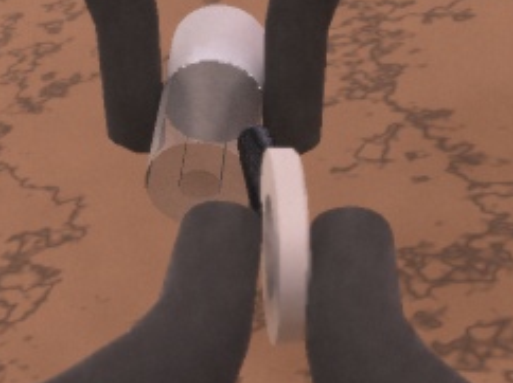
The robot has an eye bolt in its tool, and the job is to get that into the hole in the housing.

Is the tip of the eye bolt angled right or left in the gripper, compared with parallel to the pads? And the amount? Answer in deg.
Left, 8°

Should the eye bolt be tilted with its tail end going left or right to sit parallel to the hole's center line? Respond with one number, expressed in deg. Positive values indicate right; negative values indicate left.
-6

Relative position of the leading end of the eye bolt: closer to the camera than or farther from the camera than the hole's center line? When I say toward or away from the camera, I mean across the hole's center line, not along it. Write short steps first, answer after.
Tip at [254, 141], hole at [199, 186]
Gap along the axis ≈ 2.1 mm
Pushed straight in, it lands at [256, 129]
Its miss has a component of 63.1 px closer to the camera
Scale that way ≈ 7.04 px/mm
Offset = 63.1 / 7.04 = 9.0 mm
Answer: Closer

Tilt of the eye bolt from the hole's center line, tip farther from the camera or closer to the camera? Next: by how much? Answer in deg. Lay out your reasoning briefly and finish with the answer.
Tip at [254, 141]
30 mm back along its center line: [287, 264]
If it were straight, that would be at [233, 353]
The difference has a component of 78.8 px closer to the camera
At about 7.98 px/mm, that's 78.8 / 7.98 = 9.9 mm
Its tail end leans asin(9.9 / 30) = 19° that way, so its tip points farther from the camera
Answer: Farther, 19°
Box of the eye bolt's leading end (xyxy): [237, 124, 272, 158]
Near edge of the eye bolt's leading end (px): [256, 124]
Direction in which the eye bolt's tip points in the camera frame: [-0.03, -0.48, 0.88]
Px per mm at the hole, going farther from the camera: 6.7
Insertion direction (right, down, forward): [0.11, -0.73, 0.67]
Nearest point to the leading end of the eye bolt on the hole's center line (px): [198, 198]
